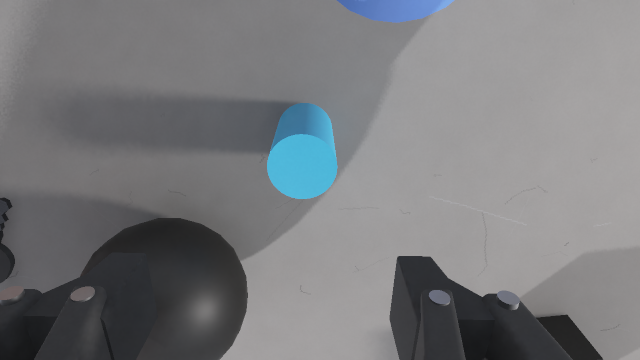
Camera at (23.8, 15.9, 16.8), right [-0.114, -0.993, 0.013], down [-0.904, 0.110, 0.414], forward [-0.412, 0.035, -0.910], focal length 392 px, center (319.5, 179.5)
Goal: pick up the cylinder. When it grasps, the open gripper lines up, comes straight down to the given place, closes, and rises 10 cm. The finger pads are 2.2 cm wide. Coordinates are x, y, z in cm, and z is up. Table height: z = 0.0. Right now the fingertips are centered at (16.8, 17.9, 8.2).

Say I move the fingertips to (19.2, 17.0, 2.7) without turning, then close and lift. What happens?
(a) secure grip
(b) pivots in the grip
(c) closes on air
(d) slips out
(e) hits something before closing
a

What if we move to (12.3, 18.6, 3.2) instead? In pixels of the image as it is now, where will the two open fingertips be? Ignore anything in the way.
(208, 294) and (359, 295)

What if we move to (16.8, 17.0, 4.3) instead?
(216, 213) and (397, 215)

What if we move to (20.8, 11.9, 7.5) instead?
(354, 114) and (621, 119)

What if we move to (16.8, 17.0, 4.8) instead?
(212, 220) and (399, 222)

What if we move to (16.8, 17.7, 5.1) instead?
(190, 226) and (379, 228)

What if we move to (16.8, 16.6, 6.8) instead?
(211, 251) and (426, 254)
